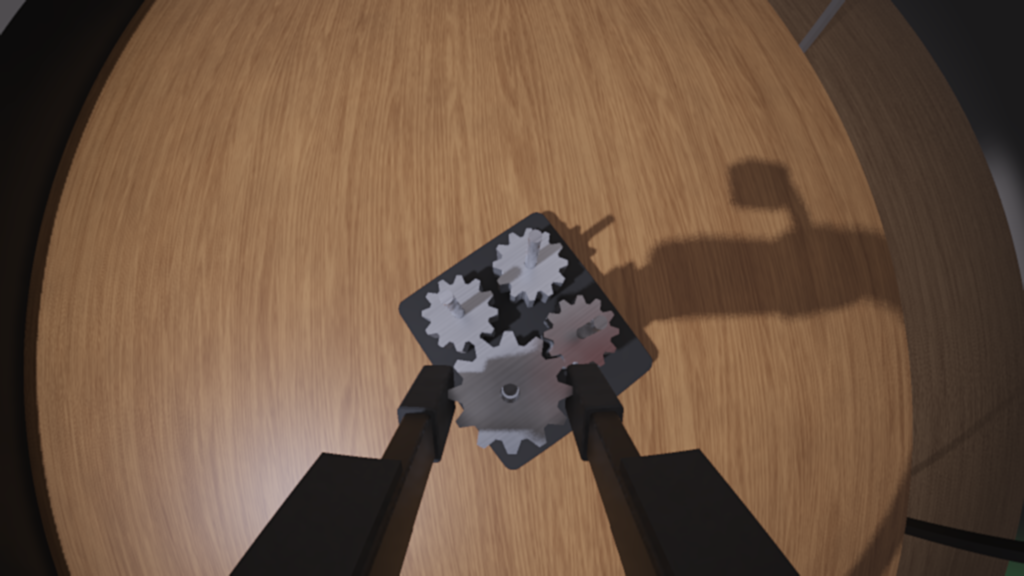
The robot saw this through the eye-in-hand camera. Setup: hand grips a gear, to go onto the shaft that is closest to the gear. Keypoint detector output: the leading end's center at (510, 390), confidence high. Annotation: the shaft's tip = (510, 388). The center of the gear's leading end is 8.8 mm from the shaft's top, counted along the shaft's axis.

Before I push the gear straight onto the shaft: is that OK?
Yes. It's lined up and straight, so slide it straight on.

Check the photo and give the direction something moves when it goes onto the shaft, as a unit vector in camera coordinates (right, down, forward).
[0.00, 0.22, 0.98]

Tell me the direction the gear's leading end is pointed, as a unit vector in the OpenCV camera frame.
[0.00, 0.22, 0.98]

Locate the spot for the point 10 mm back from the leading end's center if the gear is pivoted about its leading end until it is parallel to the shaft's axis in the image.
(510, 391)

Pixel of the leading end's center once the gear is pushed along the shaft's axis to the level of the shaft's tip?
(510, 389)
